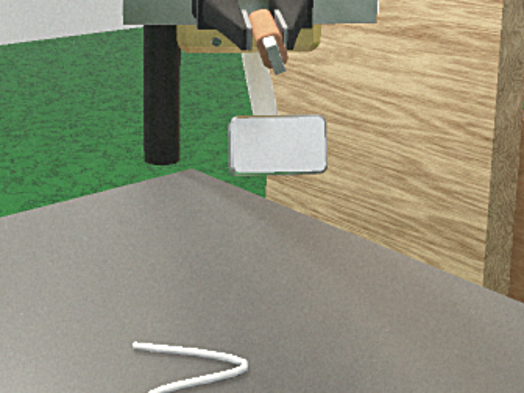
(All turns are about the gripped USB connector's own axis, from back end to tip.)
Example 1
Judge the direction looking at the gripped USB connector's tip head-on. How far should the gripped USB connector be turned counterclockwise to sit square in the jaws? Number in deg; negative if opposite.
-20
